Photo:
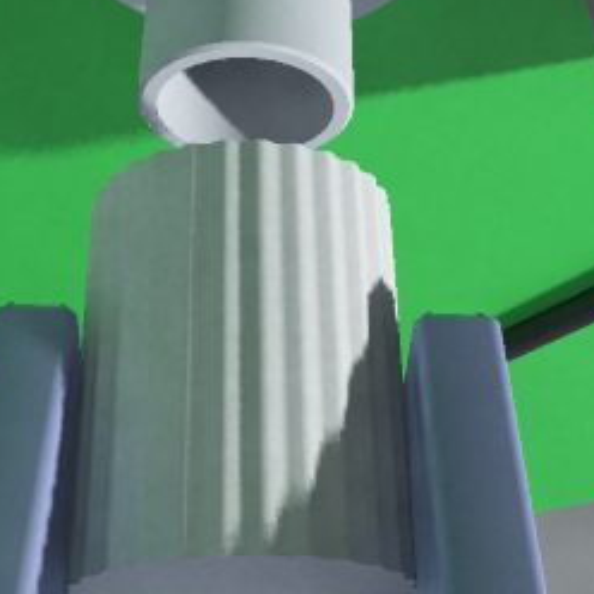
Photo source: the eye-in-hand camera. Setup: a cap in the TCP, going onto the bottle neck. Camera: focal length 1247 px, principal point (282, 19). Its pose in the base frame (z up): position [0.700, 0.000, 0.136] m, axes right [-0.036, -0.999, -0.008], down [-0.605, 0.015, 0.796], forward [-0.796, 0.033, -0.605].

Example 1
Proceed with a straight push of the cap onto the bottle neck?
Yes. It's lined up and straight, so slide it straight on.
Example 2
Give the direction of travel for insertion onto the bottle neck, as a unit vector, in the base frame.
[0.00, 0.00, -1.00]
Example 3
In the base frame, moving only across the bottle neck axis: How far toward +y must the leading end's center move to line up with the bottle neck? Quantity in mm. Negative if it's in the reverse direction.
-0.1
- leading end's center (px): (241, 214)
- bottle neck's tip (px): (245, 108)
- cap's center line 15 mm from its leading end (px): (241, 394)
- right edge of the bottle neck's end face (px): (353, 112)
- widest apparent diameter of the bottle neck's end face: 216 px
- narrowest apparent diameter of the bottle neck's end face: 118 px
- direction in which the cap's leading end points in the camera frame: [-0.02, -0.81, 0.59]
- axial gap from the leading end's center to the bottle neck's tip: 10.2 mm
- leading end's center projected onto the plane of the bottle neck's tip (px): (244, 109)
